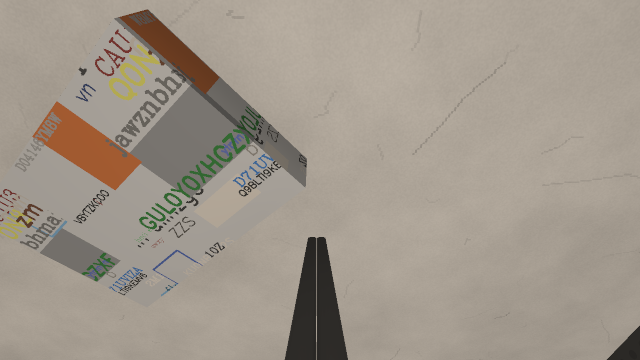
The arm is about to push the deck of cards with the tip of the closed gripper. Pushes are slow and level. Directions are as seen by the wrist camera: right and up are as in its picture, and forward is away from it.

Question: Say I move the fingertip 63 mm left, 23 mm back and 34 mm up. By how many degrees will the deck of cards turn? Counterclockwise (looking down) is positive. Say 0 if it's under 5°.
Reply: 36

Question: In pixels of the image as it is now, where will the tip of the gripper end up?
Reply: (121, 160)

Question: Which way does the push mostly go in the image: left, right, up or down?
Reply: left

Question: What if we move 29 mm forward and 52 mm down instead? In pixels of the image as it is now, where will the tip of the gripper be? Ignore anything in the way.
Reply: (317, 345)
